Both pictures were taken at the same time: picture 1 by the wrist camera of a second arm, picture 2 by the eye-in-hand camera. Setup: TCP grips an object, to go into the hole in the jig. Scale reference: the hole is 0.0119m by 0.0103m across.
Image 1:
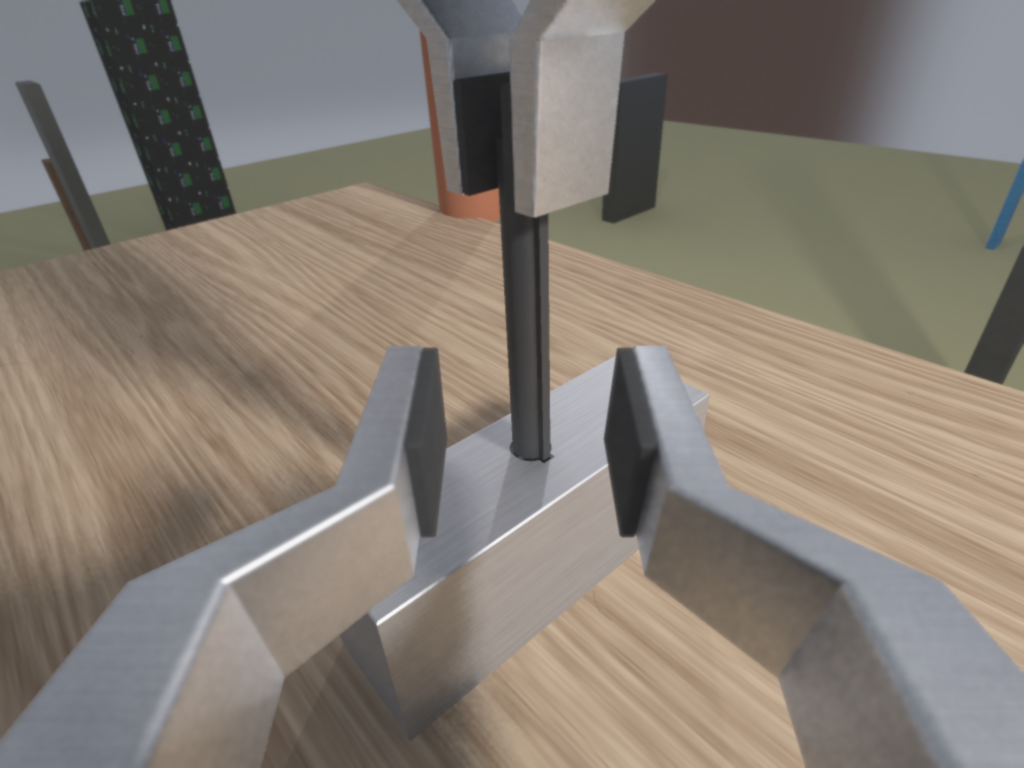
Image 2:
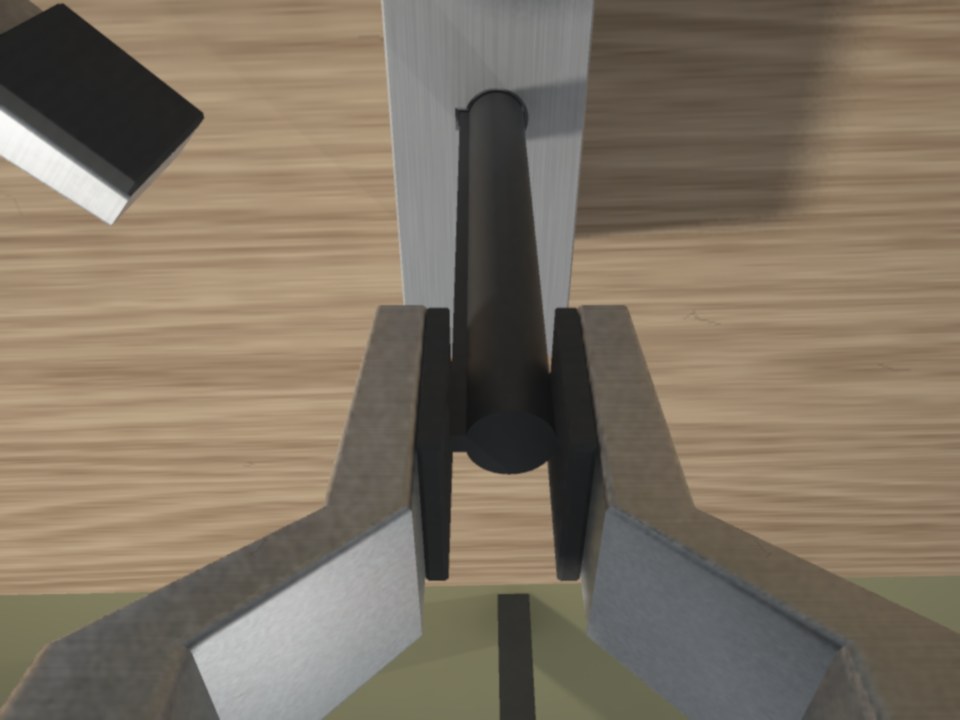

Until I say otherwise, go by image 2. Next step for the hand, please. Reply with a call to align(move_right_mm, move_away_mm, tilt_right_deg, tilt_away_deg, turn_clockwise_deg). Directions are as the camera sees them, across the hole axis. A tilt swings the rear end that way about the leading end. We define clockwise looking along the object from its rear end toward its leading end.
align(0.0, 0.0, 0, 0, 0)
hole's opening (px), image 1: (530, 447)
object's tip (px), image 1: (530, 446)
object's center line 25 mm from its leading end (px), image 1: (528, 368)
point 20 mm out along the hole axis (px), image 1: (528, 385)
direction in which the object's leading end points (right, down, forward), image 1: [0.04, 0.83, 0.55]
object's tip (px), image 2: (496, 119)
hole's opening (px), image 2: (496, 119)
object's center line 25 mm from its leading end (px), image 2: (499, 189)
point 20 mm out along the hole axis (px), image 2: (498, 173)
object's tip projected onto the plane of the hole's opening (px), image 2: (496, 119)
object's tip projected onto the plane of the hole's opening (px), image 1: (530, 447)
